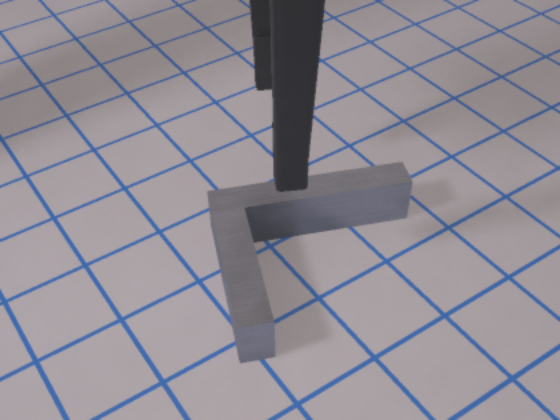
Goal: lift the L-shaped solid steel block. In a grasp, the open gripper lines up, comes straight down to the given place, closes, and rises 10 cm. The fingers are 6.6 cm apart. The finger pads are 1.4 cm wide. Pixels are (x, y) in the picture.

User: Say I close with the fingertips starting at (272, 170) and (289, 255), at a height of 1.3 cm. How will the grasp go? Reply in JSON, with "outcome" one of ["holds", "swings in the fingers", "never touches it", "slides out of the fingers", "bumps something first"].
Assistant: {"outcome": "holds"}
